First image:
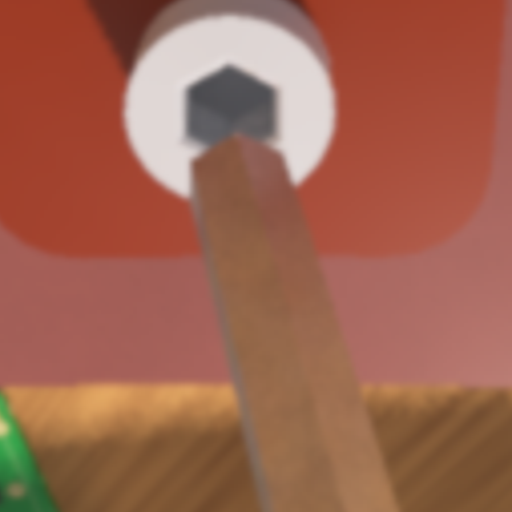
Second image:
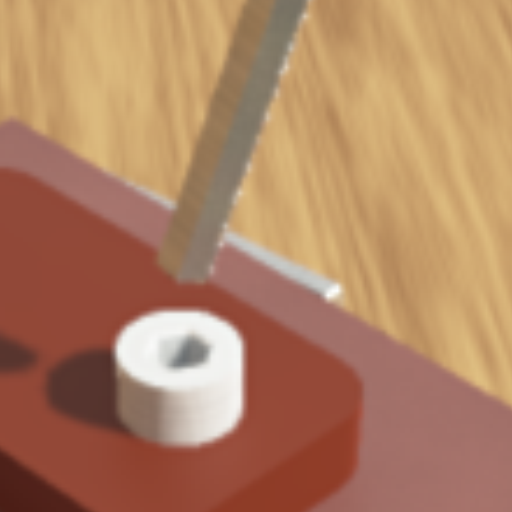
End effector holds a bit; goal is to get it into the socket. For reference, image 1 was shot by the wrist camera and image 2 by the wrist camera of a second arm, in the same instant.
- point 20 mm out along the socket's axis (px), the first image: (221, 225)
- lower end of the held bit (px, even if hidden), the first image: (235, 172)
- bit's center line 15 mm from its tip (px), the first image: (275, 317)
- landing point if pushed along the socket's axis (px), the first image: (238, 113)
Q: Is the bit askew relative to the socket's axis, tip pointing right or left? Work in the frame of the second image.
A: left
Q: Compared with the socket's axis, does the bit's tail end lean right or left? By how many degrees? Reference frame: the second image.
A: 16° right
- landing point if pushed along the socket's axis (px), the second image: (183, 346)
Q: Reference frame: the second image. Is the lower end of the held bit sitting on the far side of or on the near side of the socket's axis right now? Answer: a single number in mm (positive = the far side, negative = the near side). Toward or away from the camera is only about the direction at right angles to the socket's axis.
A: 0.5
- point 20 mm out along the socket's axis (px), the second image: (179, 207)
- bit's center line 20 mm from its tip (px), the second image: (233, 124)
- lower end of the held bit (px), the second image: (183, 267)
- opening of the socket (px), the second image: (179, 349)
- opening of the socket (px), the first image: (229, 113)
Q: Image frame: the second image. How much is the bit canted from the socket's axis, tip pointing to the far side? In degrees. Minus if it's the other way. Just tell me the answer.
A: 2
